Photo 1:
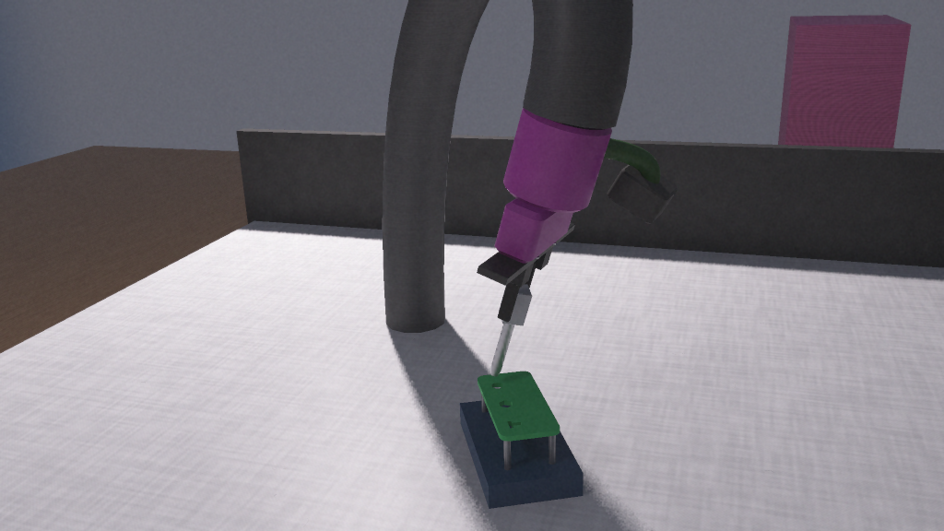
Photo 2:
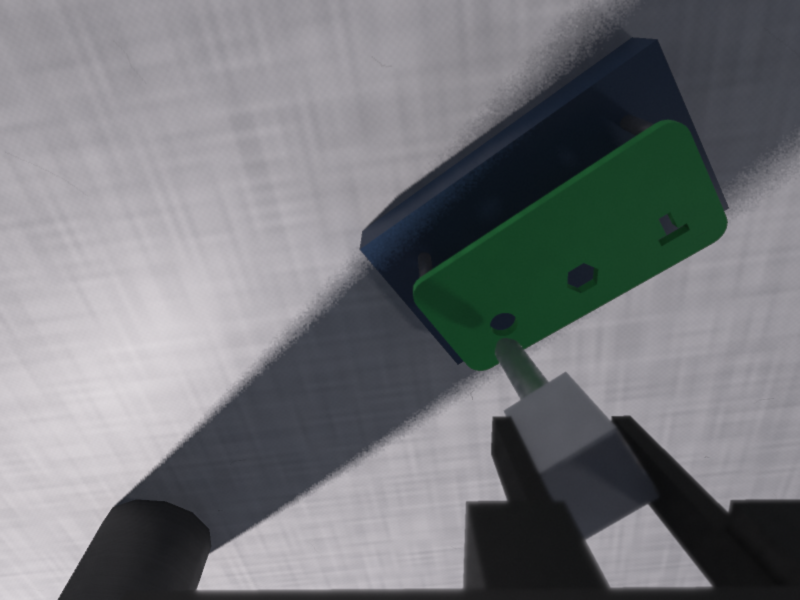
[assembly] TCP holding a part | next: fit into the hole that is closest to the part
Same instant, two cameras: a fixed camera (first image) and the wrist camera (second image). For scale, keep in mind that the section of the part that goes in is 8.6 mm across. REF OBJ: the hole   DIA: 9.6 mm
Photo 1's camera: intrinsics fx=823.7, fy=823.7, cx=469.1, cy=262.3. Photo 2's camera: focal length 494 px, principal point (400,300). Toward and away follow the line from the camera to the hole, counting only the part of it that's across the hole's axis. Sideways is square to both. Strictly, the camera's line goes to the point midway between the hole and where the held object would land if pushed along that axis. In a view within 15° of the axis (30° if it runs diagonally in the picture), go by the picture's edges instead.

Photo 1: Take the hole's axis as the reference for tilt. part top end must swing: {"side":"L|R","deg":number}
{"side":"L","deg":15}
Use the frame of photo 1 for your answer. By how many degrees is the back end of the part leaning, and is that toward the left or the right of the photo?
15°, toward the right.
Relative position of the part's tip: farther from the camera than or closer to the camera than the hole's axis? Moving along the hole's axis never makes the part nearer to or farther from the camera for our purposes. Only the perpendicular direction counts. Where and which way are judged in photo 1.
farther
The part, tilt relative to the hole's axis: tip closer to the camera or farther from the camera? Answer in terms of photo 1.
farther
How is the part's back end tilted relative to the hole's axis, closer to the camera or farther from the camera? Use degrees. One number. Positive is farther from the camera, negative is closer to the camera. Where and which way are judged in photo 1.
-7
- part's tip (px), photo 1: (494,374)
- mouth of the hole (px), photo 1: (497,385)
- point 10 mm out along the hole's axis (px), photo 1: (497,374)
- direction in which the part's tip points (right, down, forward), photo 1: [-0.23, 0.87, 0.44]
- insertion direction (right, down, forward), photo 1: [0.03, 0.94, 0.33]
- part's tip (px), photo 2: (504,346)
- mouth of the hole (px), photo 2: (503,324)
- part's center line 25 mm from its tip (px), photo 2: (523,374)
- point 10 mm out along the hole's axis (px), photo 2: (509,341)
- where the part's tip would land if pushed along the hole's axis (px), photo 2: (499,331)
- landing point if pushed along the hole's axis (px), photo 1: (494,384)
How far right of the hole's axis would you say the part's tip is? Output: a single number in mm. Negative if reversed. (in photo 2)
-2.1
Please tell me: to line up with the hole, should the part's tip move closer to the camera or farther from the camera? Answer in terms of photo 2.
closer
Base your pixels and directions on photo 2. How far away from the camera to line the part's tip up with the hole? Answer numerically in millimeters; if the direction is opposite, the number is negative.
-2.4
